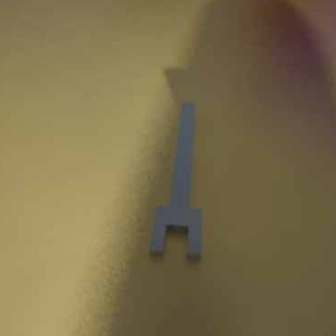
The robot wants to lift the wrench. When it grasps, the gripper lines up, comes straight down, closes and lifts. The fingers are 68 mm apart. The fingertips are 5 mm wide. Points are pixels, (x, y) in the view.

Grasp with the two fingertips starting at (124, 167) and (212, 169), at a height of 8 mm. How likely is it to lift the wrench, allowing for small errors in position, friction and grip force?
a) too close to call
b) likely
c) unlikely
a
